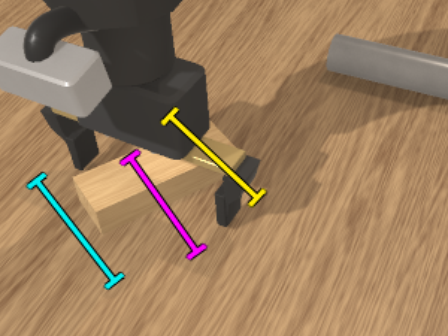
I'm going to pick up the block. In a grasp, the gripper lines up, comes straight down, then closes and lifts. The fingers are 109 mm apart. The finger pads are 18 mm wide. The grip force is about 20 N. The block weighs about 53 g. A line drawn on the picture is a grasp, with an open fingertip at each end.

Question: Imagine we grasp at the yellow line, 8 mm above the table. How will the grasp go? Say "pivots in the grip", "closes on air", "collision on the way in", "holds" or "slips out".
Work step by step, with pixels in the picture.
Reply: Open fingertips: [169, 116] and [257, 197]
Way in: clear.
The fingers overlap it by 14 mm from their tips.
Width at the pads: 38 mm
Once gripped, the pads press on it head-on.
Weight: about 53 g
Center of mass: [158, 174], 42 mm horizontally from the middle of where it's gripped
The pads can hold that.
Answer: holds
